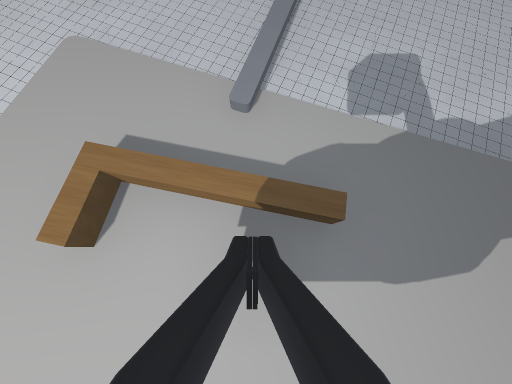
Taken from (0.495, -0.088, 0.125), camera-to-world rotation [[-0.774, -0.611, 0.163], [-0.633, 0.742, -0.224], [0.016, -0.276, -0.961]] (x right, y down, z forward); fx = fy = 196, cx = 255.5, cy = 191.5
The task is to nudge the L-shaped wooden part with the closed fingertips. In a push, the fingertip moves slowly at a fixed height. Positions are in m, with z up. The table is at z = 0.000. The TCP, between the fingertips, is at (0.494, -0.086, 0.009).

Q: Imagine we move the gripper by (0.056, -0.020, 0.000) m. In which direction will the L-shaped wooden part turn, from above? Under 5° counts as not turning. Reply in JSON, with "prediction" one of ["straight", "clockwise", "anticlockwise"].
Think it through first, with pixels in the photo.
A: The push goes from (252, 251) to (204, 167).
In the photo, it goes mostly up.
The center of mass is at (185, 188).
The push's line passes right of the center of mass.
Pushing up, right of the center of mass, turns it counterclockwise.
Answer: {"prediction": "anticlockwise"}

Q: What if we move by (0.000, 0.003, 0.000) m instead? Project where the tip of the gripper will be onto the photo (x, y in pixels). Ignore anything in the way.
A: (249, 255)

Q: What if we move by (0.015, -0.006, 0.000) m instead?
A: (239, 227)

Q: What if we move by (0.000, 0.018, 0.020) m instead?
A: (227, 285)

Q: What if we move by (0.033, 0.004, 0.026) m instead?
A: (192, 212)

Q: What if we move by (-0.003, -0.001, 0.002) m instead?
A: (257, 253)

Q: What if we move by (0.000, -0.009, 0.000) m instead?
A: (262, 239)

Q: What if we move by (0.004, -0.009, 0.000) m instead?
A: (257, 234)
